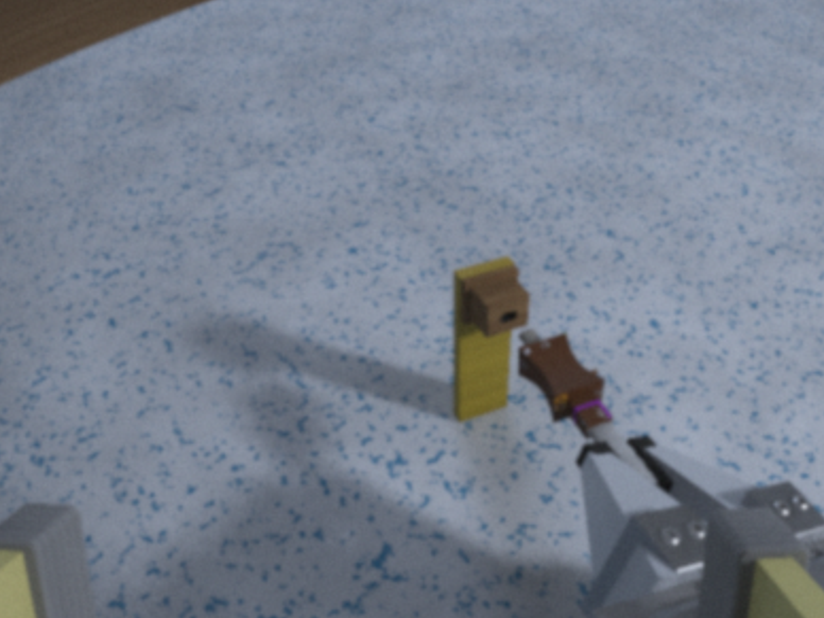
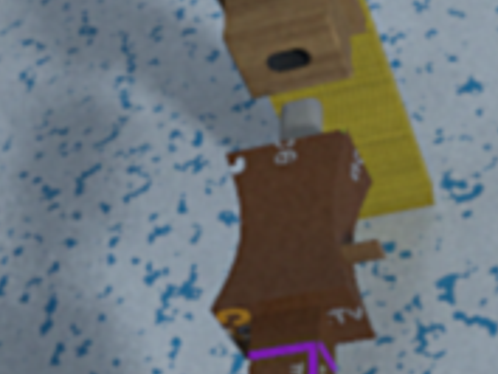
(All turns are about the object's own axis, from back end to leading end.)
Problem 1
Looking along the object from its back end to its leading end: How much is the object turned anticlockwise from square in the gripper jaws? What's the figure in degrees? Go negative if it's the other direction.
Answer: 20
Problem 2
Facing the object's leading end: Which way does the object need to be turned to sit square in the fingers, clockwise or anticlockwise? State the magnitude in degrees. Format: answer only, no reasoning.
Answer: 20° anticlockwise
